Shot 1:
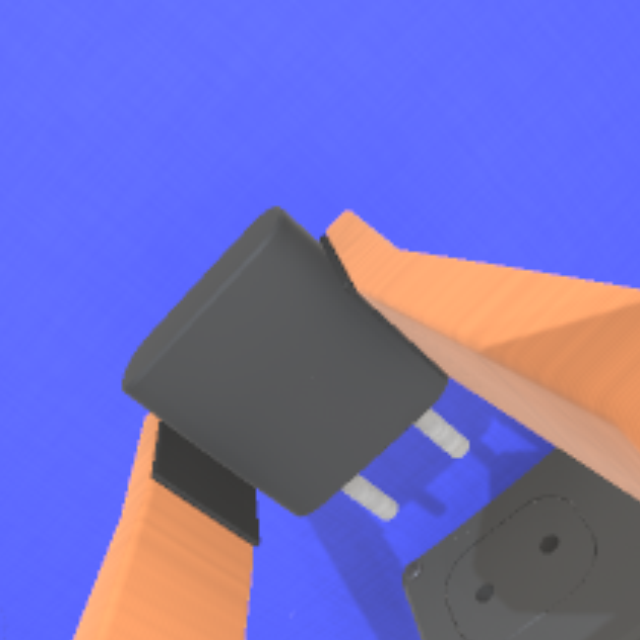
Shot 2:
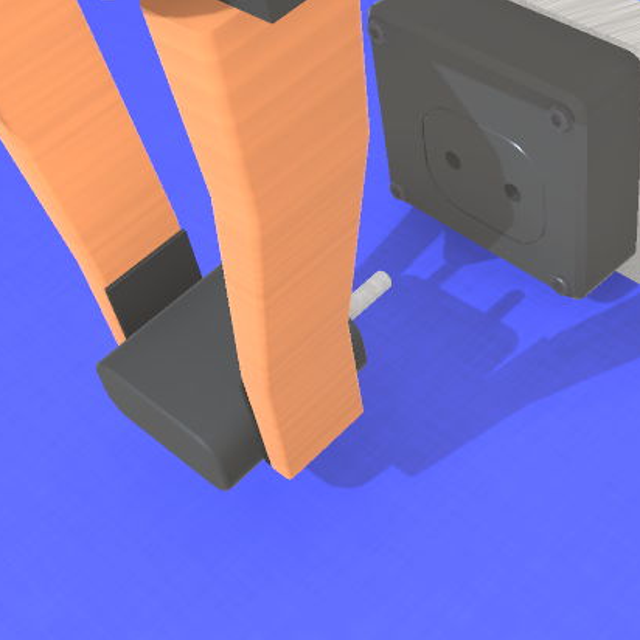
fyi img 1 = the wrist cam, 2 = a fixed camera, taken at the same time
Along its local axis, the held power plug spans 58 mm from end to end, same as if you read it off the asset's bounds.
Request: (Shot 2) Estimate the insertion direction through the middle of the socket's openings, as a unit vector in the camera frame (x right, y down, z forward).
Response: [0.73, -0.55, 0.41]

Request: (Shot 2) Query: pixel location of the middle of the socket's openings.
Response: [482, 176]

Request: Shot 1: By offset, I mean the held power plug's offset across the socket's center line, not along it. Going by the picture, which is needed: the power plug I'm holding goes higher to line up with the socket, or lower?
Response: lower

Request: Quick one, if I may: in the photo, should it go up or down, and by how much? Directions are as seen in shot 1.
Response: Down, 1 mm

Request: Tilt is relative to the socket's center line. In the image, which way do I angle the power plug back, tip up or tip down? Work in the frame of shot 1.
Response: Tip down

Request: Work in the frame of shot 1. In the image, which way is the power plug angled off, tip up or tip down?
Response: Tip up

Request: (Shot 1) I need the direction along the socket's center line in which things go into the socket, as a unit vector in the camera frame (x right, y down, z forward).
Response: [0.68, 0.65, 0.34]

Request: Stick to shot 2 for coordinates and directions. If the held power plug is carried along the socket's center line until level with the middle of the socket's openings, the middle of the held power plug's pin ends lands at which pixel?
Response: [476, 169]

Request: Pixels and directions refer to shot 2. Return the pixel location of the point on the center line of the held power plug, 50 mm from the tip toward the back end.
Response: [189, 401]

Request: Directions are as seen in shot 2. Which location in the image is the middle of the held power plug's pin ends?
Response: [354, 259]

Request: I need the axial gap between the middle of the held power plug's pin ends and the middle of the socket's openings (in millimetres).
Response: 40 mm

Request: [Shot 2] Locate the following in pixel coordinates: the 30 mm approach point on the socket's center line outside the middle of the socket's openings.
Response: [391, 243]

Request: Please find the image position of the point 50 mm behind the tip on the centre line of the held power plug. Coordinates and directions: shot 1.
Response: [233, 327]

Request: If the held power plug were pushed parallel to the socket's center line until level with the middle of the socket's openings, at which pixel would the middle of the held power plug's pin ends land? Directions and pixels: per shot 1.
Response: [525, 567]

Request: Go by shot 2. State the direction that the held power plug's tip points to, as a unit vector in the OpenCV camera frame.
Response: [0.69, -0.60, 0.41]

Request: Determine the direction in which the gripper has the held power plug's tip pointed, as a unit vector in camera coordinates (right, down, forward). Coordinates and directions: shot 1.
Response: [0.72, 0.62, 0.30]

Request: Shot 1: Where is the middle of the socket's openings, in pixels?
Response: [517, 569]

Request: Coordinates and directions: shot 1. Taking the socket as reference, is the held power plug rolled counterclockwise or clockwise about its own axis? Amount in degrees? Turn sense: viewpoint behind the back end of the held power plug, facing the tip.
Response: 0°

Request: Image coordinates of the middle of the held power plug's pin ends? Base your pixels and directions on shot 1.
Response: [426, 482]

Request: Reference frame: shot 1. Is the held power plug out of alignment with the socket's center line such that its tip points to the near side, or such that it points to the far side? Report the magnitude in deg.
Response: Near side, 3°

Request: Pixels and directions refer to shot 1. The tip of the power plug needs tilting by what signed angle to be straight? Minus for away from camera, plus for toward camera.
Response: -3°

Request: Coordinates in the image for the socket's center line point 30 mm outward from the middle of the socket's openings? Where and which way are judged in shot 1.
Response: [445, 507]

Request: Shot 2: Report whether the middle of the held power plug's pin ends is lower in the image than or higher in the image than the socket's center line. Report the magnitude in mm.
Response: Higher, 2 mm
